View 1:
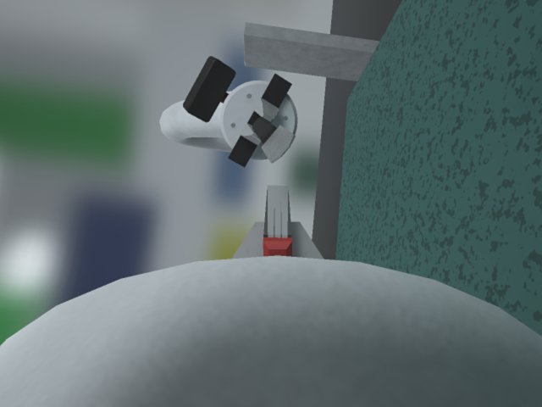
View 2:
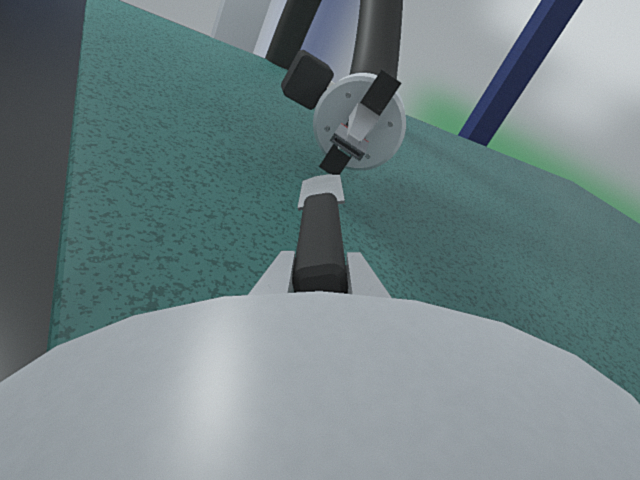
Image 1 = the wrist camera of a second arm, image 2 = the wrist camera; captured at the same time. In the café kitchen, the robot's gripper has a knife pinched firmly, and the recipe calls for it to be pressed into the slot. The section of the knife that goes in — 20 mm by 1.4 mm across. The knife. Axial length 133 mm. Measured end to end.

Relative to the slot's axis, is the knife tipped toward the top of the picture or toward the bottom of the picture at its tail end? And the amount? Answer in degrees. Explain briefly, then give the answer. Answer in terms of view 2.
Tip at (321, 176)
50 mm back along its center line: (321, 200)
If it were straight, that would be at (303, 208)
The difference has a component of 8.1 px toward the top of the picture
At about 2.13 px/mm, that's 8.1 / 2.13 = 3.8 mm
Its tail end leans asin(3.8 / 50) = 4° that way, so its tip points toward the bottom of the picture
So: 4° up
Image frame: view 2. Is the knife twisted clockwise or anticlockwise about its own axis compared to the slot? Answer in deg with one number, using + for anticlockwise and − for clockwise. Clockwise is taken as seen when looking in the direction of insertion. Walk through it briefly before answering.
Across its tip, its midline runs from (315, 177) to (327, 175)
Matched to the slot, that would run from (316, 172) to (326, 179)
So it's rolled about 42° anticlockwise
So: 42
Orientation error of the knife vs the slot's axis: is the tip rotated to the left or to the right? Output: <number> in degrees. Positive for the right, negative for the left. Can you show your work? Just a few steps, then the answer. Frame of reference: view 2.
Tip at (321, 176)
50 mm back along its center line: (321, 200)
If it were straight, that would be at (303, 208)
The difference has a component of 17.8 px to the right
At about 2.24 px/mm, that's 17.8 / 2.24 = 7.9 mm
Its tail end leans asin(7.9 / 50) = 9° that way, so its tip points to the left
So: -9
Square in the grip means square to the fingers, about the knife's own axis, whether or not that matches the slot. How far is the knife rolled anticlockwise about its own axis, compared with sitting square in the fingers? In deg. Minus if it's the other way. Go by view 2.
11
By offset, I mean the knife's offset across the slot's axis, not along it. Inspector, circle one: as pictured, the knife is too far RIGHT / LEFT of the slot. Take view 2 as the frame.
Left
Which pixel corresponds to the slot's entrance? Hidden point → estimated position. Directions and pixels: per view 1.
(277, 218)
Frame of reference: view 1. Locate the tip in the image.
(285, 151)
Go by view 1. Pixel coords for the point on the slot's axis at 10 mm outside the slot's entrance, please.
(277, 207)
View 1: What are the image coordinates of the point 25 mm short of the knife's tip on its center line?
(278, 144)
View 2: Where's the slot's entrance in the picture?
(347, 147)
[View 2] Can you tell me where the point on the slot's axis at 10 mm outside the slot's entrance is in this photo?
(345, 150)
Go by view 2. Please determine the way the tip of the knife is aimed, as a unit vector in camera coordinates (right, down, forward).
[-0.01, -0.35, 0.94]
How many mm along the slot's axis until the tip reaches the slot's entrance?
69.3 mm
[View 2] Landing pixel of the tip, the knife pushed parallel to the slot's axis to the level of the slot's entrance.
(337, 147)
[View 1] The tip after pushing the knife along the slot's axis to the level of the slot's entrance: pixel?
(288, 204)
